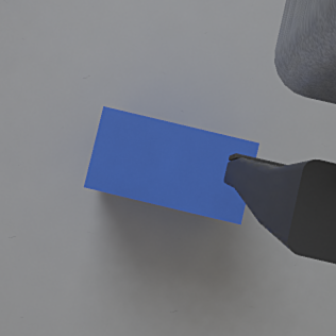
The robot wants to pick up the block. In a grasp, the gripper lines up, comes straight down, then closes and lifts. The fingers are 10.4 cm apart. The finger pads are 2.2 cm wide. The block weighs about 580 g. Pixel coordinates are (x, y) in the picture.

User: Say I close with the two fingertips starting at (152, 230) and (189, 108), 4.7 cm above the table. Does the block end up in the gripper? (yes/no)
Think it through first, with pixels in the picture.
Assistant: Way in: clear.
The fingers overlap it by 4.6 cm from their tips.
Width at the pads: 6.0 cm
Once gripped, the pads press on it head-on.
Weight: about 580 g
Center of mass: (169, 167), 0.2 cm horizontally from the middle of where it's gripped
The pads can hold that.
Answer: yes
